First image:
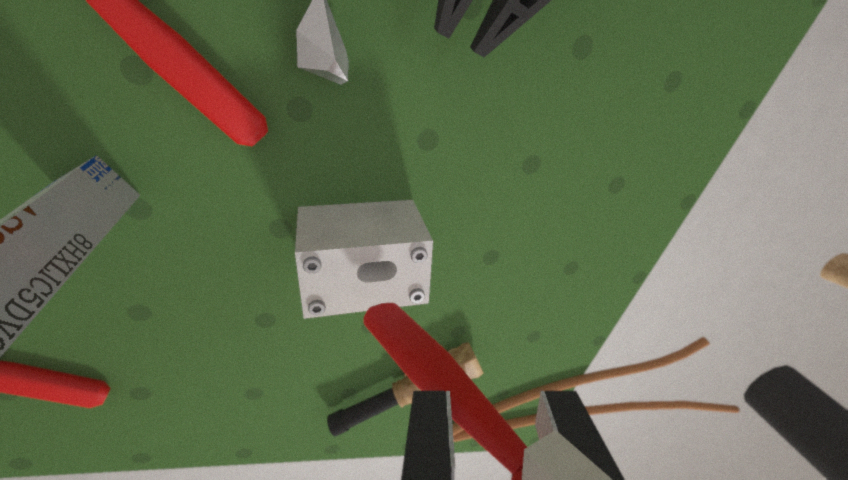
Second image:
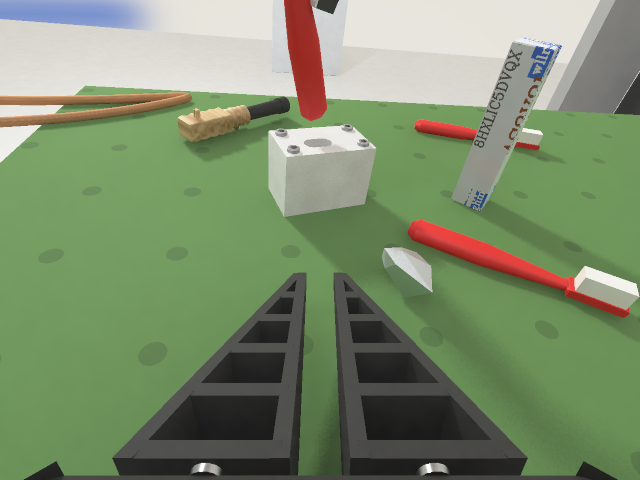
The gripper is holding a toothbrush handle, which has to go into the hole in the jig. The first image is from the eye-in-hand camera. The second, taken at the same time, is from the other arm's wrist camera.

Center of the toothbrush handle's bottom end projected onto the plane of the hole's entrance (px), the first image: (373, 294)
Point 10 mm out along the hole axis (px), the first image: (380, 287)
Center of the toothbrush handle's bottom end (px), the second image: (314, 116)
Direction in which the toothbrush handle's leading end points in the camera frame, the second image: [0.12, 0.55, 0.83]
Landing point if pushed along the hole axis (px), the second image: (313, 134)
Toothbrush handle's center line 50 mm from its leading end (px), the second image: (299, 19)

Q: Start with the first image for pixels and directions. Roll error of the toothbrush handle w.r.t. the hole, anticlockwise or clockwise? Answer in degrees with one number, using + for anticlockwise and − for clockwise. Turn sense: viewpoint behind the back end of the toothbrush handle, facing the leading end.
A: 0
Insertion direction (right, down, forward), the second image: [-0.10, 0.76, 0.64]
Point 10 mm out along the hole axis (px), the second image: (319, 124)

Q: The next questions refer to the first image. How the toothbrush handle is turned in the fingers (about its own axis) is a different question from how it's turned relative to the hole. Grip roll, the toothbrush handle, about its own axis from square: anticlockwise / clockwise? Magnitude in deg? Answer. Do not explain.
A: Anticlockwise, 2°
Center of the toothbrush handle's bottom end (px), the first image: (377, 310)

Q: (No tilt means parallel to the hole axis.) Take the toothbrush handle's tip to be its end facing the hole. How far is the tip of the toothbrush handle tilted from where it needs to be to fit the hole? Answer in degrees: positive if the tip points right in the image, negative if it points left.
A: -19°

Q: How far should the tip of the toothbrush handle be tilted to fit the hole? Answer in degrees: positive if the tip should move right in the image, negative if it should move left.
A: +19°

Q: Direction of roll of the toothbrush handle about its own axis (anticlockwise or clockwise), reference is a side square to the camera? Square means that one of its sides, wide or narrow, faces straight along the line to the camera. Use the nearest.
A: Clockwise
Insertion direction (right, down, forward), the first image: [-0.23, -0.49, 0.84]
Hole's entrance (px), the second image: (318, 142)
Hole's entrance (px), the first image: (377, 271)

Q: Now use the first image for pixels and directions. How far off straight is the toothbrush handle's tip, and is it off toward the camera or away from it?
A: 8°, away from the camera

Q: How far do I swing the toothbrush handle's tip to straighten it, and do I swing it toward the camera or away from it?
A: 8°, toward the camera

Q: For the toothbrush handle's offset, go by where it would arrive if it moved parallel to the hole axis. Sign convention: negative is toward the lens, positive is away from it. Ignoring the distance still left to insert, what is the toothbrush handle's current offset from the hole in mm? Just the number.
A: 10.6

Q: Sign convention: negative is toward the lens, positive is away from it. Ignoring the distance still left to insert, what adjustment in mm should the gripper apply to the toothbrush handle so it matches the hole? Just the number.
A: -10.6
